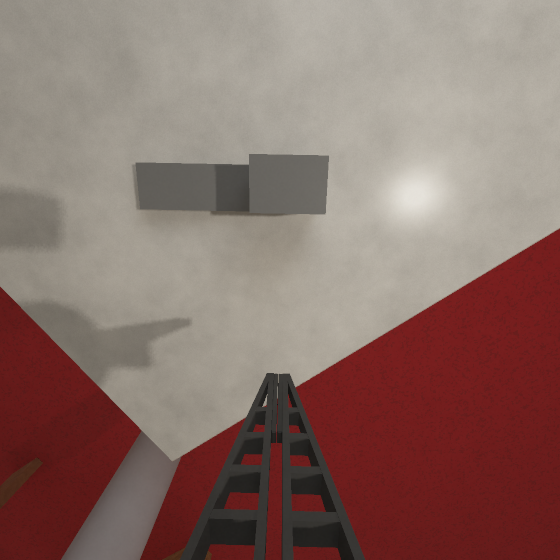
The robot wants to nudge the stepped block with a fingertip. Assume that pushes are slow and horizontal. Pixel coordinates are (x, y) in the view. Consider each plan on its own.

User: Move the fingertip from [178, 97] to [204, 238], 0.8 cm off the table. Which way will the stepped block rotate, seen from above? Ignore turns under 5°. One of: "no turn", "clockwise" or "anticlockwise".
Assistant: anticlockwise

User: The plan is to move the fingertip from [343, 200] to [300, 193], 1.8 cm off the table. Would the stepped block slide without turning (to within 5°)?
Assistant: Yes.

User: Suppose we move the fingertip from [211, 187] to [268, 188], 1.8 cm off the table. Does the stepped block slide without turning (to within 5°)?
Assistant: Yes.
